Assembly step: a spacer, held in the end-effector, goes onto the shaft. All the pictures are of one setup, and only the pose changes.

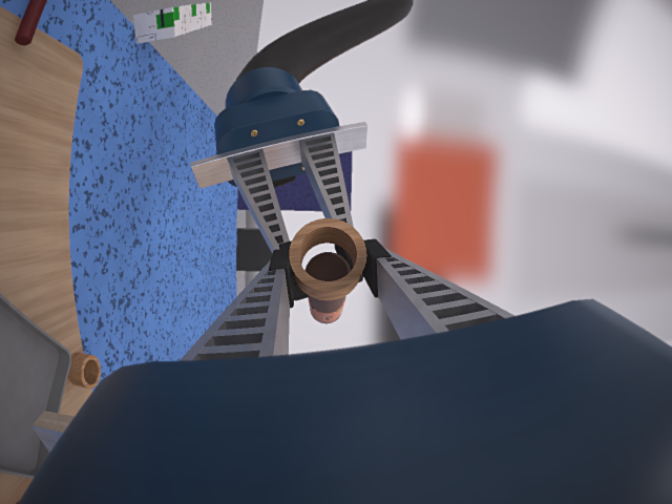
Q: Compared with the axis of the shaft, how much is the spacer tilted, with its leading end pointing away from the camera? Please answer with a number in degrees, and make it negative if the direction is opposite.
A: 0
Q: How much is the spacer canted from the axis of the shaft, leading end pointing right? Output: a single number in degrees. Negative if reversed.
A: 0
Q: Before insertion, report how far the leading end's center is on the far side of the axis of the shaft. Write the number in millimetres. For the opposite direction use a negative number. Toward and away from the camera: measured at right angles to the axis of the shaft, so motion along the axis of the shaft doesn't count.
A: 2.4
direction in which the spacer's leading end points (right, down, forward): [-0.02, 0.37, 0.93]
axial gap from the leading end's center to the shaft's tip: 1.8 mm

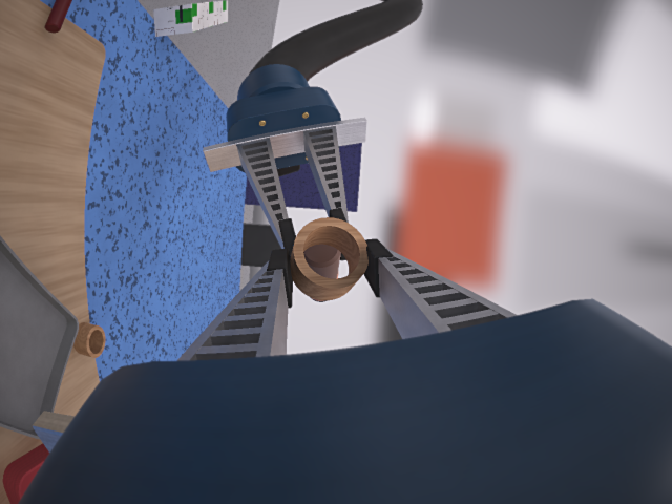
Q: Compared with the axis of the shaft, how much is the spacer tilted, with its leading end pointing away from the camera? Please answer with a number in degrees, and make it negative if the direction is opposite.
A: -4
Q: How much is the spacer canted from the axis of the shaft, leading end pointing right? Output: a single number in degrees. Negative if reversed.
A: -11
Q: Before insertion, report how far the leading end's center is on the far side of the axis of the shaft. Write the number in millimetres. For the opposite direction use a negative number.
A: -17.1
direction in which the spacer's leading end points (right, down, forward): [-0.20, 0.42, 0.88]
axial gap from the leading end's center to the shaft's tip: 15.1 mm

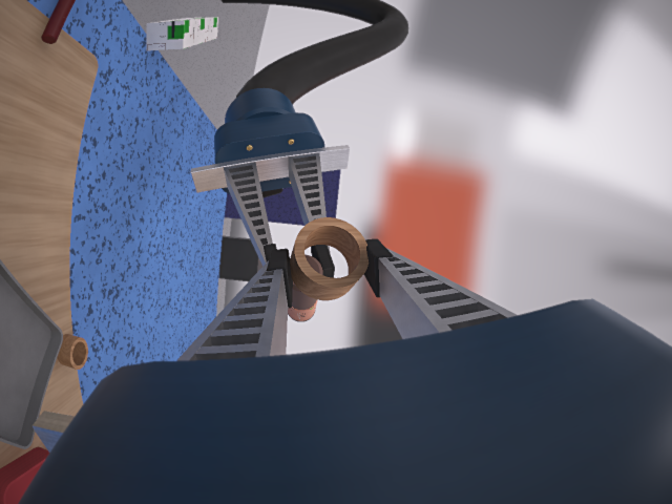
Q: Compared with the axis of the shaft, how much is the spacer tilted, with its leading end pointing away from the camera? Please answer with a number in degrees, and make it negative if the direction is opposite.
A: -3
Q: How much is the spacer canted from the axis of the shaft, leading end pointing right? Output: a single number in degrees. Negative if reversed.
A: -7
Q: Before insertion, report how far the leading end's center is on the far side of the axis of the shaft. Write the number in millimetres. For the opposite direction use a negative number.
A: -7.5
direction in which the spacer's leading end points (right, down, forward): [-0.22, 0.44, 0.87]
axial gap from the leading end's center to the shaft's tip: 30.8 mm

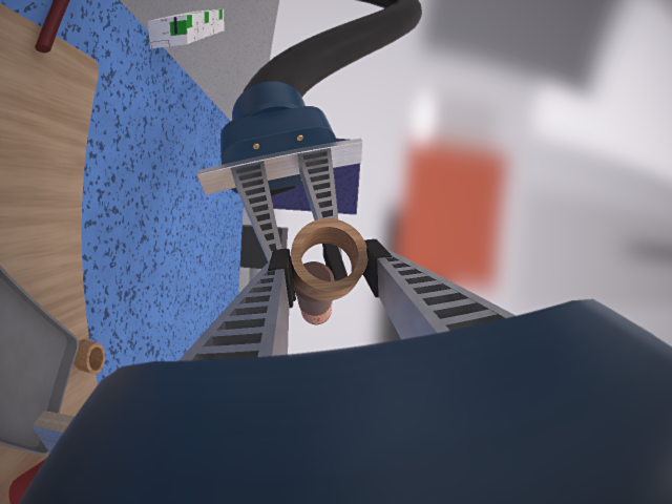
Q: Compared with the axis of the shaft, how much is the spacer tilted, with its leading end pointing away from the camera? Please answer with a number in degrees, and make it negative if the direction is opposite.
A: 0
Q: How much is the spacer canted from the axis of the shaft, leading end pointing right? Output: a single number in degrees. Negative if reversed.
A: -5
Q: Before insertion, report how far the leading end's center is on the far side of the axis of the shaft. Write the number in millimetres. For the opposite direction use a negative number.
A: 0.2
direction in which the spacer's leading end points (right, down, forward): [-0.10, 0.37, 0.92]
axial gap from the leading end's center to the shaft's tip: 22.3 mm

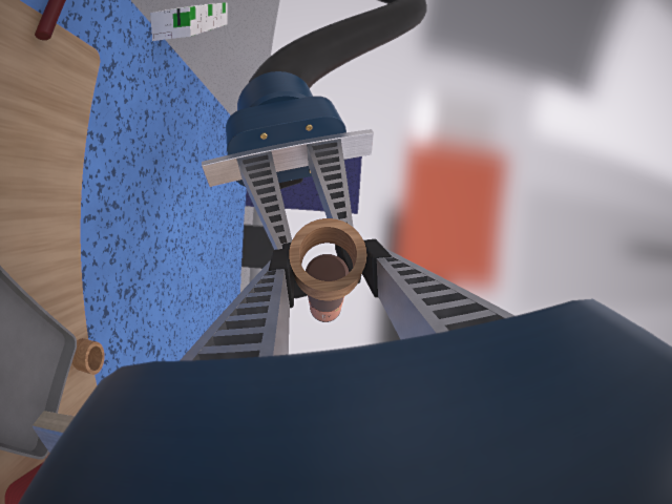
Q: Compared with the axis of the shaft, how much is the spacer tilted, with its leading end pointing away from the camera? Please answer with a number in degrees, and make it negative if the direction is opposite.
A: 0
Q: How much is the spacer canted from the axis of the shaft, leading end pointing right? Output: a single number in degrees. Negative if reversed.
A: 0
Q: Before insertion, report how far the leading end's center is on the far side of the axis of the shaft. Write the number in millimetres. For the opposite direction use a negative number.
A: 0.0
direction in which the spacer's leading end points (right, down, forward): [-0.02, 0.37, 0.93]
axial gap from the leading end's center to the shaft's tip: 11.1 mm

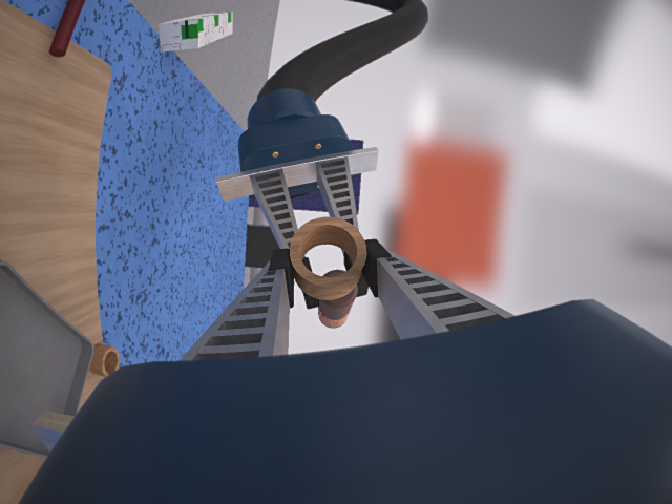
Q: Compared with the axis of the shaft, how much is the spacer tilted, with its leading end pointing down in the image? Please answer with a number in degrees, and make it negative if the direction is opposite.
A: 5
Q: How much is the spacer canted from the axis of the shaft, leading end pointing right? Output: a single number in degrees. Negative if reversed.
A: -1
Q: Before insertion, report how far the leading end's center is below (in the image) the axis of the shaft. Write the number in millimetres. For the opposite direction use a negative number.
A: -2.4
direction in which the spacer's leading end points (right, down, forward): [-0.04, 0.45, 0.89]
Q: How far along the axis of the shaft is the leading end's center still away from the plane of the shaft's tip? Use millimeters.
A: Can't tell exactly from nearly end-on: probably 29 to 49 mm. A look from the side would settle it.

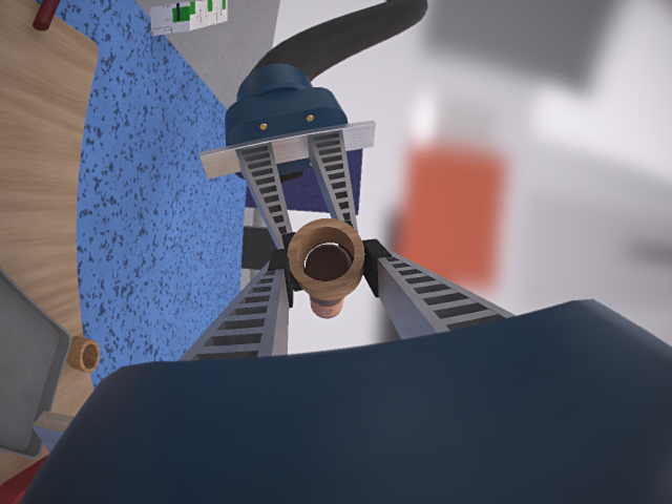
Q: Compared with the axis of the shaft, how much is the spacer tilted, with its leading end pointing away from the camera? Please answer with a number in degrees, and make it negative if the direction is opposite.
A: 1
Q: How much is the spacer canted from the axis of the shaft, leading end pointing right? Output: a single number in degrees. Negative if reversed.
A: 6
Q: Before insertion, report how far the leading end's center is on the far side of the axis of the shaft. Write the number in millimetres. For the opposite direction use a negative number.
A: -2.0
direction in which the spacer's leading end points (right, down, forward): [0.09, 0.37, 0.93]
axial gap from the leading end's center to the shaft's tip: 1.9 mm
